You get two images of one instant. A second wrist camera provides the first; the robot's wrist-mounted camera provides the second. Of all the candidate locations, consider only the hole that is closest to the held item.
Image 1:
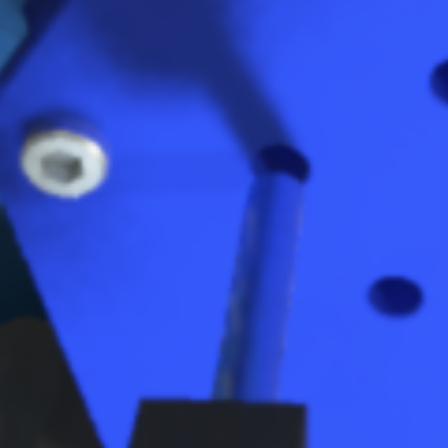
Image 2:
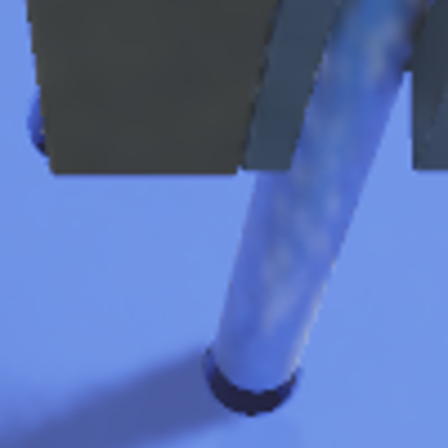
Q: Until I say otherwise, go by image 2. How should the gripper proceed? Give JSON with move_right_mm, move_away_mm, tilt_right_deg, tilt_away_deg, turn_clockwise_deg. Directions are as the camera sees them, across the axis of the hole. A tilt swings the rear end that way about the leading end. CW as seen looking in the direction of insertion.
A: {"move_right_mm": 0.1, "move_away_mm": 0.0, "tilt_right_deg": 0, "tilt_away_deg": 0, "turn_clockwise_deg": 0}
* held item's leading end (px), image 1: (276, 191)
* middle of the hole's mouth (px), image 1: (279, 169)
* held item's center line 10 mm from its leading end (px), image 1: (261, 289)
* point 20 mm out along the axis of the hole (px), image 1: (246, 374)
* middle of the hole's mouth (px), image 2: (251, 371)
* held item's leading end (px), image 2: (256, 352)
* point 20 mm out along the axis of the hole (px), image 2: (305, 198)
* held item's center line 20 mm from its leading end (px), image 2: (313, 169)
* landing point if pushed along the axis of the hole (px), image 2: (250, 370)
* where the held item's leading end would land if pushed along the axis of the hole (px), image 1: (280, 168)
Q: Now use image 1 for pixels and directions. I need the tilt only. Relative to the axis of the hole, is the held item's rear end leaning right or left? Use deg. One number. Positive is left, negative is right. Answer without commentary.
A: -0.1
